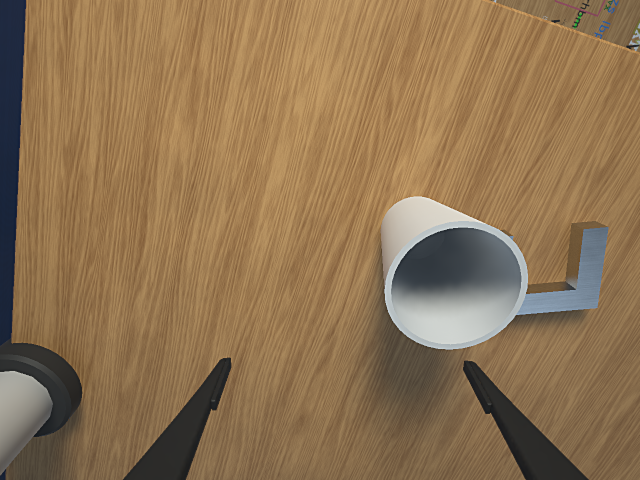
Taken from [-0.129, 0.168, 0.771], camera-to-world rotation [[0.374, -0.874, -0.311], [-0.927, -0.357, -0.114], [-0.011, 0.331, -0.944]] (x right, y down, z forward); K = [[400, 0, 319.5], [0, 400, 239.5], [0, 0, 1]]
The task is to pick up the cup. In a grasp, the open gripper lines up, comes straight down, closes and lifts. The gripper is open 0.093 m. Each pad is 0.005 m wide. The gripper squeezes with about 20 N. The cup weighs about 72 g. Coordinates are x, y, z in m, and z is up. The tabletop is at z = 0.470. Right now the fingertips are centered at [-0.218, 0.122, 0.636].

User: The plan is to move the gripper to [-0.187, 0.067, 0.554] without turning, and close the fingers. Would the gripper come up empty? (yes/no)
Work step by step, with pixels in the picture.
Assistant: Open fingertips: [368, 264] and [527, 266]
Their height above the table: 0.084 m
Way in: clear.
The fingers overlap it by 0.020 m from their tips.
Width at the pads: 0.075 m
Once gripped, the pads press on it about 10° from head-on.
Weight: about 72 g
Center of mass: [430, 252], 0.005 m horizontally from the middle of where it's gripped
The pads can hold that.
Answer: no

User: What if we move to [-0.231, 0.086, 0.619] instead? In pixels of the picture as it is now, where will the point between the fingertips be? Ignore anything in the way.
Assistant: [406, 387]

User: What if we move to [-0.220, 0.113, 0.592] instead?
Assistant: [357, 319]

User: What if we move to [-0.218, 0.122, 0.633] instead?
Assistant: [346, 359]

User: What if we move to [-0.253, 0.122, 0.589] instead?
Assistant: [317, 358]
